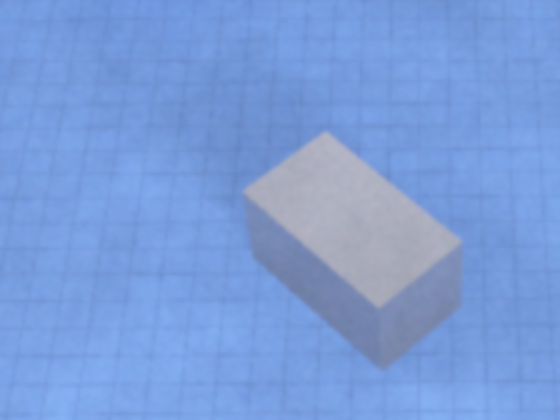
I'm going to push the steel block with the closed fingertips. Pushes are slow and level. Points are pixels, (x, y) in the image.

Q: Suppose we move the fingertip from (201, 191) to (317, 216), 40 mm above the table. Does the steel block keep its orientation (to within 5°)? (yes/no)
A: yes

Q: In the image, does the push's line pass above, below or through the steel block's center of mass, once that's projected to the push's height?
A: Through it

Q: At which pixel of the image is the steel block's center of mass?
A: (353, 249)
